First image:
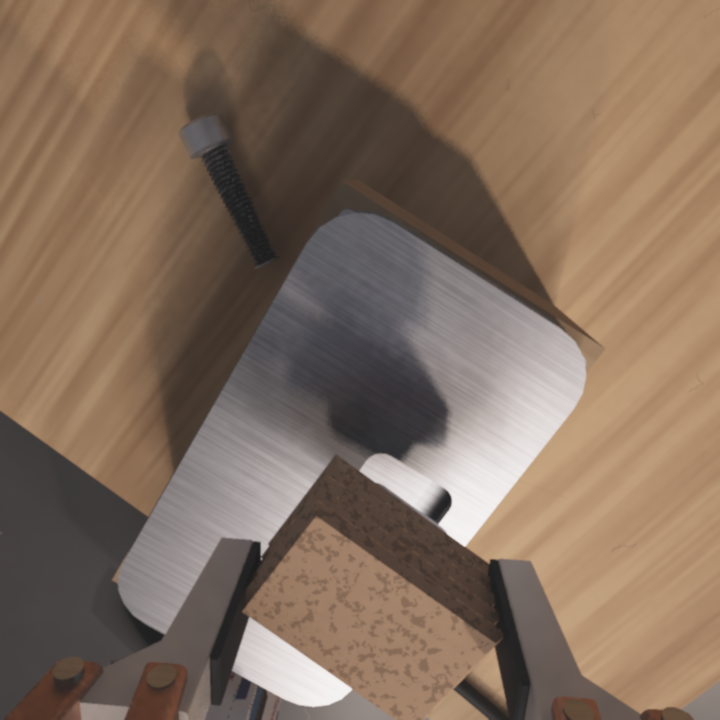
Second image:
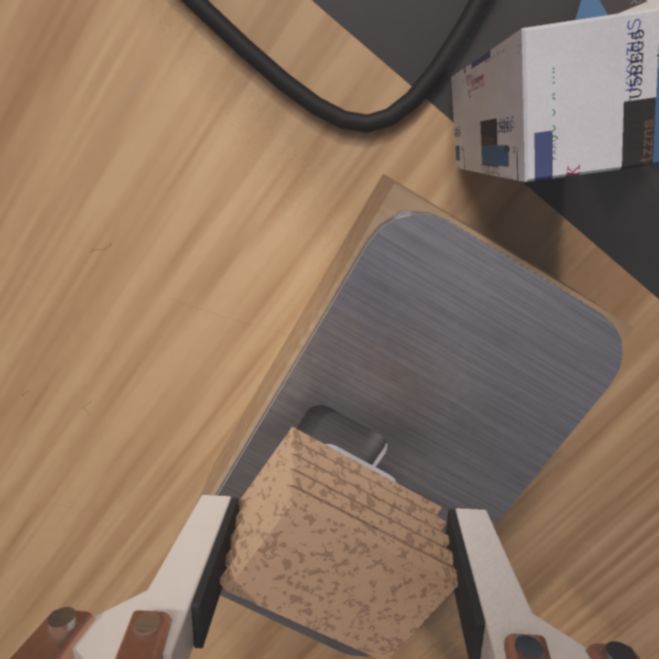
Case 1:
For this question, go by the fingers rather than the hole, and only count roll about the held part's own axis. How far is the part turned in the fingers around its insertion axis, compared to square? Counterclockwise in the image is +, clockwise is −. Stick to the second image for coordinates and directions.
-32°
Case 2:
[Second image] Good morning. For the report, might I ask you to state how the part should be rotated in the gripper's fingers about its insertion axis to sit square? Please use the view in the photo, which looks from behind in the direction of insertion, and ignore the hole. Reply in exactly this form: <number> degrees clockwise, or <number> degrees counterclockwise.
32 degrees counterclockwise
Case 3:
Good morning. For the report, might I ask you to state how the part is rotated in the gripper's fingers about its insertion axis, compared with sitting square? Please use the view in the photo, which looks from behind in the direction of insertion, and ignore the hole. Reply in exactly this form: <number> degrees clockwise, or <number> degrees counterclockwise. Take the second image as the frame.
32 degrees clockwise
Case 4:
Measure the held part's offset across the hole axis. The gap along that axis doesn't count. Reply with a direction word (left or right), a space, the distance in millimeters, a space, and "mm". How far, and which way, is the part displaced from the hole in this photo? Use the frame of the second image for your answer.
right 1.9 mm
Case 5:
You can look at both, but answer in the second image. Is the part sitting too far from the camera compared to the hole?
Yes
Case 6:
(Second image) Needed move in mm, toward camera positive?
1.1 mm
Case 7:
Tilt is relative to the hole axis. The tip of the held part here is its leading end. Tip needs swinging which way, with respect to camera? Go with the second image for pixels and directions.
Away from the camera.
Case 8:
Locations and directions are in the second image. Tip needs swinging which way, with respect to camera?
Away from the camera.
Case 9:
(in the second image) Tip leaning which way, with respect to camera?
Toward the camera.
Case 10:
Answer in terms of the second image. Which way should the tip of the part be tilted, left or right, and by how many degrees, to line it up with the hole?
Right, 4 degrees
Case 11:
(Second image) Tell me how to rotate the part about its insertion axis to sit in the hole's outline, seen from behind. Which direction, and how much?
Counterclockwise, 3 degrees
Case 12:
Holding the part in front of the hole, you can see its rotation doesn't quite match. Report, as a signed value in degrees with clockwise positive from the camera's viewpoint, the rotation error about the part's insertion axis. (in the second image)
+3 degrees
